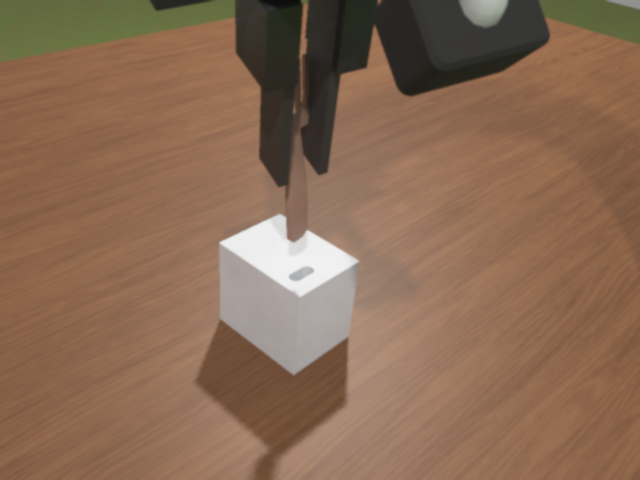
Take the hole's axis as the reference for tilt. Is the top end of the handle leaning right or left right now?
Left

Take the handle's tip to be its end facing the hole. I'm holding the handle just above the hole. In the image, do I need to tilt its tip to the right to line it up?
No

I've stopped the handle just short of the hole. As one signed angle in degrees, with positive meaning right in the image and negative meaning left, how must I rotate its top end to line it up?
4°

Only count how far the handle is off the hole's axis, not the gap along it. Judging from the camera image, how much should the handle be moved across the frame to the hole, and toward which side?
4.0 mm toward the right

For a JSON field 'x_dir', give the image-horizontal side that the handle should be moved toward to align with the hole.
right

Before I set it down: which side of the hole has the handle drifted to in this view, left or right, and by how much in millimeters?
Left, 4.0 millimeters

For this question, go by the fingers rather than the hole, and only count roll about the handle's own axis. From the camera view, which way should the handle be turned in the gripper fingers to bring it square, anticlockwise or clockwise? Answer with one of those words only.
clockwise

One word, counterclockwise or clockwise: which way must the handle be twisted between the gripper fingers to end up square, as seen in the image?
clockwise

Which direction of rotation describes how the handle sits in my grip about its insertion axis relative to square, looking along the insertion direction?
Counterclockwise

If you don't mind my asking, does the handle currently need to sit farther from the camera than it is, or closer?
closer

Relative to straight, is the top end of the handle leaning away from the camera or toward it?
It leans 10 degrees toward the camera.

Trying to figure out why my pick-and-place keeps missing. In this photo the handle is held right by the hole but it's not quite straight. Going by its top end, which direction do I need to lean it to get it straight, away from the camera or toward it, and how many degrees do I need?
Away from the camera, 10°
